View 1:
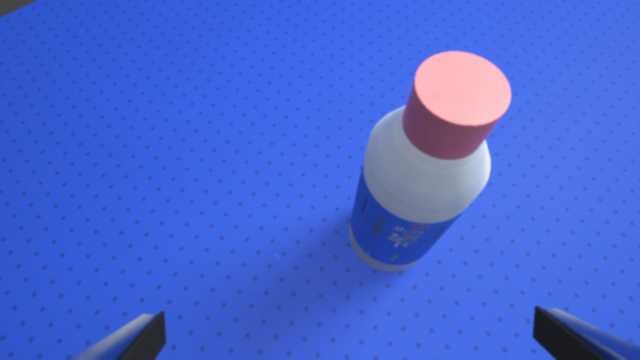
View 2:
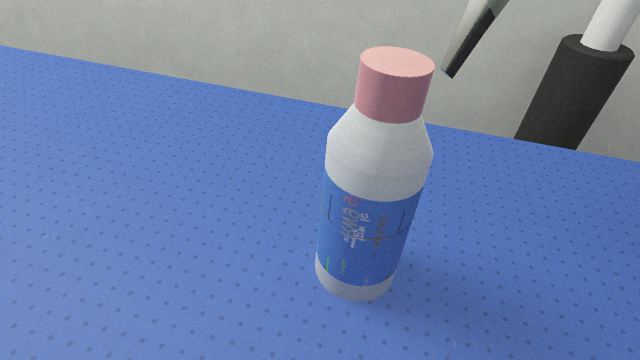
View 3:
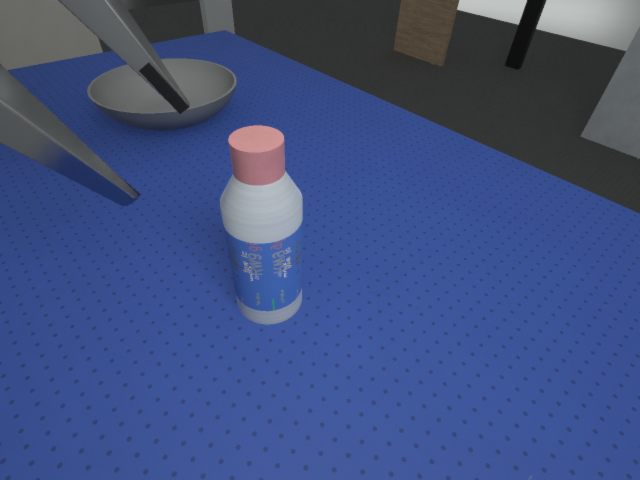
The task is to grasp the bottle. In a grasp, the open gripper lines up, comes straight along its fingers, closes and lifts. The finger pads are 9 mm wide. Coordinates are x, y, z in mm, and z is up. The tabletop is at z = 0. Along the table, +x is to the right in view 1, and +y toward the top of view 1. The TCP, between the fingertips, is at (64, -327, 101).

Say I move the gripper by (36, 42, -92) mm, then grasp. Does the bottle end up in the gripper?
No
